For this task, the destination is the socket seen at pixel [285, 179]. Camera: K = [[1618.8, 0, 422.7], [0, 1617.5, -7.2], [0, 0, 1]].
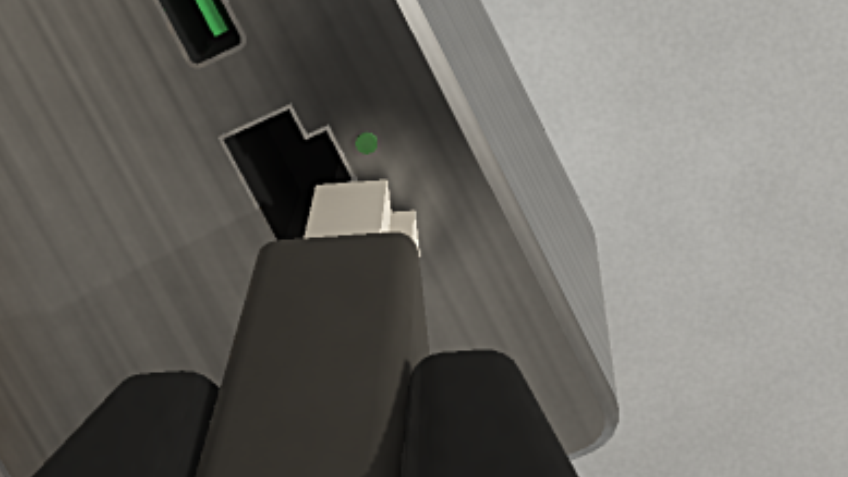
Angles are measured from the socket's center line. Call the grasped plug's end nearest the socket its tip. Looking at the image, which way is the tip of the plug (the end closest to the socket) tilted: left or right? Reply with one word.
left

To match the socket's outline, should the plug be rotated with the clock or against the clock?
against

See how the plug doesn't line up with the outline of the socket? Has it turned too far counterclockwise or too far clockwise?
clockwise

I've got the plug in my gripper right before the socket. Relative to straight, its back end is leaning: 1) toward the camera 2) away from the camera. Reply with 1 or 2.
2

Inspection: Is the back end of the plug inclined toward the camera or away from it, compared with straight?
The back end is inclined 4° away from the camera.

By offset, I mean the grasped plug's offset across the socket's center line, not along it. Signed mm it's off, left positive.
-8.1 mm

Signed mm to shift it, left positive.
8.1 mm

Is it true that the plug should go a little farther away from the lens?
No

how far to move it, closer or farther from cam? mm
closer, 3.3 mm

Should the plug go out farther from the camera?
No
